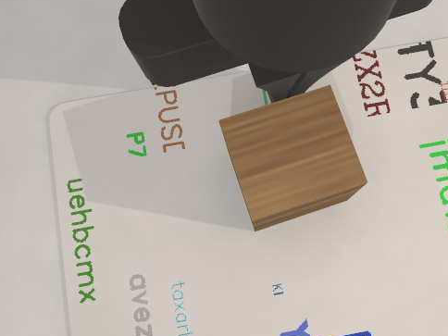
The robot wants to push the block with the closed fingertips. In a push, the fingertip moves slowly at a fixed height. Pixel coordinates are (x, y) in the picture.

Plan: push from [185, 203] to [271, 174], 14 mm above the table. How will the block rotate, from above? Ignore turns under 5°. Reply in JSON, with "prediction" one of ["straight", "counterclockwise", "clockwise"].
{"prediction": "straight"}
